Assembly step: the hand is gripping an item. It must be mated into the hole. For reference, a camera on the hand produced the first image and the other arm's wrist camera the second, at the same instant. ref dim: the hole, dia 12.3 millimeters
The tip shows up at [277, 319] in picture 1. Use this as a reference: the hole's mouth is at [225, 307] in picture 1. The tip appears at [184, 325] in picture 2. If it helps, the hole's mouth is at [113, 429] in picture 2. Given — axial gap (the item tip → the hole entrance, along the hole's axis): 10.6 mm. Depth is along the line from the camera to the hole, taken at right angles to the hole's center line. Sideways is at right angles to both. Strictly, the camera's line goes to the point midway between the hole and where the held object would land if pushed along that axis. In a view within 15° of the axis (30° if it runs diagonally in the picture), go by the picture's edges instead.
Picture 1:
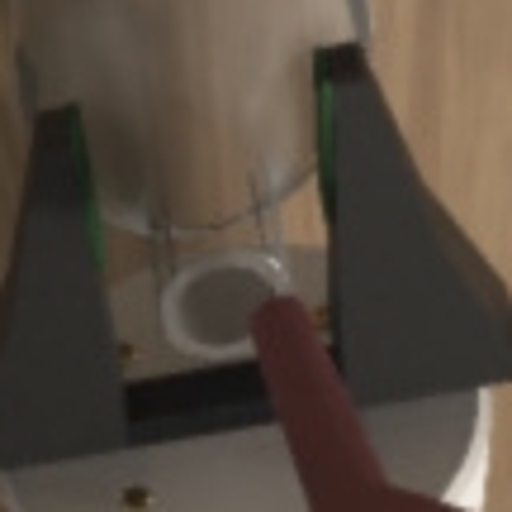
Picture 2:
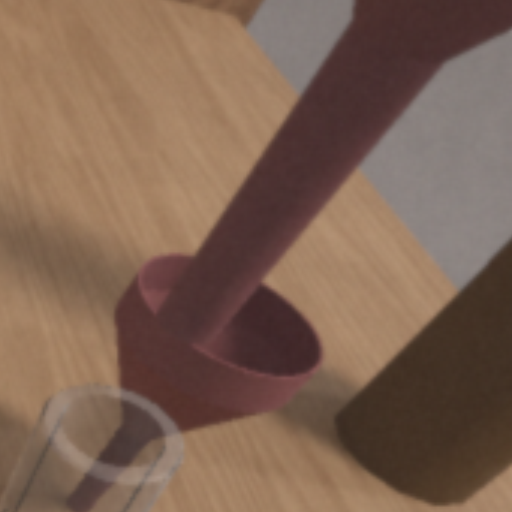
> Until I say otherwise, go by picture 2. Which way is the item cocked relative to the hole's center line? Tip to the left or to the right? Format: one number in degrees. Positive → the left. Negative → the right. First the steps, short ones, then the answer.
Tip at [184, 325]
30 mm back along its center line: [393, 46]
If it were straight, that would be at [347, 40]
The difference has a component of 45.0 px to the right
At about 12.44 px/mm, that's 45.0 / 12.44 = 3.6 mm
Its rear end leans asin(3.6 / 30) = 7° that way, so its tip points to the left
Answer: 7
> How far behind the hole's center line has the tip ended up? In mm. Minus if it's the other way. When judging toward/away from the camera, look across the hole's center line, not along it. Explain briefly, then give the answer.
Picture 2: tip at [184, 325], hole at [113, 429]
Picture 1: tip at [277, 319], hole at [225, 307]
Let g be the gap along the axis, d the offset away from picture 2's camera, and s the offset to the right in picture 2
s ≈ 1.2 mm
In picture 2 it looks 13.3 mm out along the axis: 0.79 g + 0.61 d = 13.3
In picture 1 it looks 2.5 mm out along the axis: 0.66 g - 0.62 d + 0.43 s = 2.5
Solving: g = 10.6 mm, d = 8.1 mm
Answer: 8.1
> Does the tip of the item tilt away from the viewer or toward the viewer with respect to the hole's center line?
toward
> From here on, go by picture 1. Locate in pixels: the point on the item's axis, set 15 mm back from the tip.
[312, 407]
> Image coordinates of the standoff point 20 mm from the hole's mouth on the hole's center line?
[241, 424]
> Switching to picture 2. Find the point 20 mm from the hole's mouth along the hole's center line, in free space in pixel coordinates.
[194, 284]
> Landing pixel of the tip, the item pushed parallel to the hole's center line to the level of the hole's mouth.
[144, 396]
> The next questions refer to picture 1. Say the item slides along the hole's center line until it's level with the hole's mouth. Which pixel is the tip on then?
[266, 259]
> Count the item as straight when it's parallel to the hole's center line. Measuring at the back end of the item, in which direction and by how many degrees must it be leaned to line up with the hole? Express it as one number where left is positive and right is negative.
+8°
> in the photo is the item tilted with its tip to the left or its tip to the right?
left
